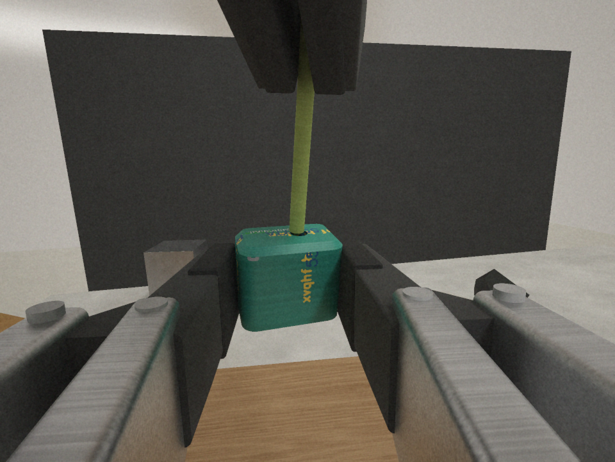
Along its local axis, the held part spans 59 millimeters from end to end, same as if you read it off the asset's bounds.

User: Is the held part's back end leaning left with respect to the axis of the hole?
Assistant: no
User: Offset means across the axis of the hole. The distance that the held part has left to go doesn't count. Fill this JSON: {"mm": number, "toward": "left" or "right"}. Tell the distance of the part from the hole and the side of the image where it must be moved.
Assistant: {"mm": 0.7, "toward": "right"}
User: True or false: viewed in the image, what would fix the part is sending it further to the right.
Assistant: True
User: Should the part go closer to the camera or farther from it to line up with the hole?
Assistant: Closer
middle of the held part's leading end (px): [296, 230]
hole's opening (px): [298, 233]
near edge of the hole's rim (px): [298, 236]
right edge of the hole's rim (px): [307, 233]
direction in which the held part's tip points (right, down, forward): [-0.07, 0.92, 0.37]
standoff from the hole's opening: 0.02 cm
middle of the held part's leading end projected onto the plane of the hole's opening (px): [296, 231]
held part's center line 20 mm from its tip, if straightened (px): [298, 157]
